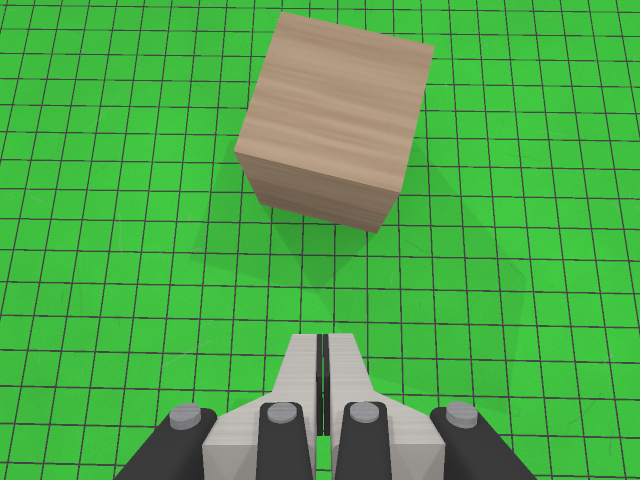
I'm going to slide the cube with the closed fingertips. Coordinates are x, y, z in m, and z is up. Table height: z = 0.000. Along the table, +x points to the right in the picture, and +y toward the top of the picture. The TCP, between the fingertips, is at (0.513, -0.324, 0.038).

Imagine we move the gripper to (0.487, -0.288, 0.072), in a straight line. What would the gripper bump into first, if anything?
Nothing

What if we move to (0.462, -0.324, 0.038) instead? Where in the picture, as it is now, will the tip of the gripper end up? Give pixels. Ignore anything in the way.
(117, 359)
